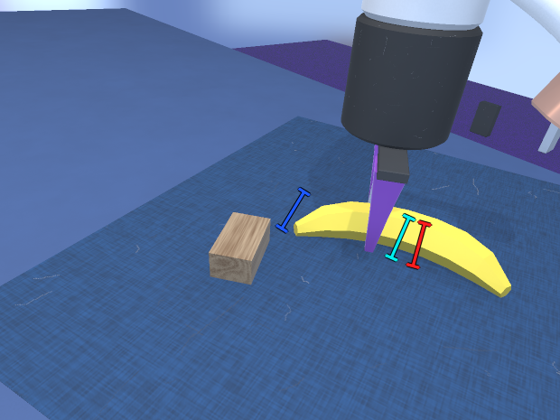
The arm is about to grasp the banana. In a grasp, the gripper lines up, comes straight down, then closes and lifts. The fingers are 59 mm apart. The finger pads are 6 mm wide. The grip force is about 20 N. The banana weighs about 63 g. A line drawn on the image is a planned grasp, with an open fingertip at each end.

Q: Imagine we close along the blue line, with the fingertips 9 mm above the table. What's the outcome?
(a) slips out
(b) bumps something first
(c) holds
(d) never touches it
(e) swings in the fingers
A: d
